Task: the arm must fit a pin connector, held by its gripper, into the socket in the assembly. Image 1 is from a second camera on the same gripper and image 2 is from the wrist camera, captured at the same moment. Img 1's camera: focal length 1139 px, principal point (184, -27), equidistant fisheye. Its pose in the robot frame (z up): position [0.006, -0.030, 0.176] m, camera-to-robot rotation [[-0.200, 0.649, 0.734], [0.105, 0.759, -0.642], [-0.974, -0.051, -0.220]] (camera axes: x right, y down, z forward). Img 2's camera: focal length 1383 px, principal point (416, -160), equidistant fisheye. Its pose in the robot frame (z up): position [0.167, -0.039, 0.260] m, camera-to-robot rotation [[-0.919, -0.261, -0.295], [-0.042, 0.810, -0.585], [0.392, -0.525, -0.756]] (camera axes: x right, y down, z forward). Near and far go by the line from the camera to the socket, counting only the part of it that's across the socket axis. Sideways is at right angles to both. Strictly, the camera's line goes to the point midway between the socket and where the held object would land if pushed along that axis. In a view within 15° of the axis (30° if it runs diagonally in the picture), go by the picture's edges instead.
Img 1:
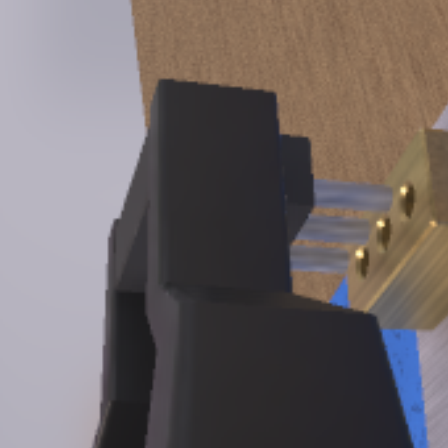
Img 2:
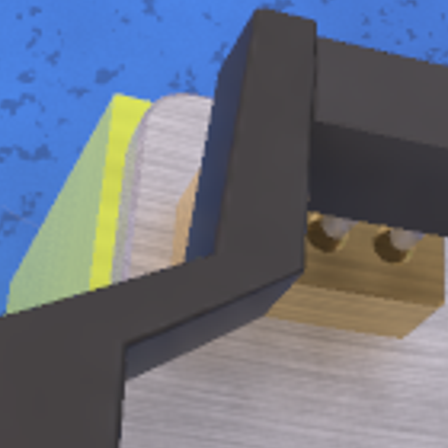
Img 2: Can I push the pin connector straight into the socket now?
Yes. It's lined up and straight, so slide it straight in.
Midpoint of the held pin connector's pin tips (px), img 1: (365, 231)
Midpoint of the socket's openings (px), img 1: (383, 233)
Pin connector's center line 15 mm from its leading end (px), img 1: (245, 221)
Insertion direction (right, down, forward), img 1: [0.98, 0.13, 0.15]
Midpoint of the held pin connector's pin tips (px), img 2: (334, 225)
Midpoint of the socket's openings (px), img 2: (326, 233)
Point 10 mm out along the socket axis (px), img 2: (358, 196)
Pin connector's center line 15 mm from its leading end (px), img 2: (386, 166)
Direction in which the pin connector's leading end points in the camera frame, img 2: [-0.39, 0.61, 0.69]
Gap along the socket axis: 2.4 mm
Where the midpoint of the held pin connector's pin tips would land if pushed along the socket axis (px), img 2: (327, 233)
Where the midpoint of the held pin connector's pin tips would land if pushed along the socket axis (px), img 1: (384, 233)
